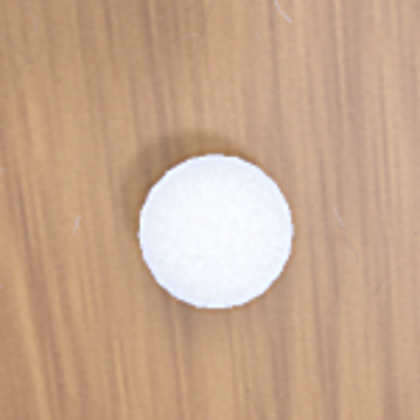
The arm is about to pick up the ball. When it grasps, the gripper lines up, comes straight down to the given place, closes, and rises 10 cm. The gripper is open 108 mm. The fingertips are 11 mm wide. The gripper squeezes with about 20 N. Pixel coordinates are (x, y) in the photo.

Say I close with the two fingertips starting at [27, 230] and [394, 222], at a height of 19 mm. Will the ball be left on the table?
No.
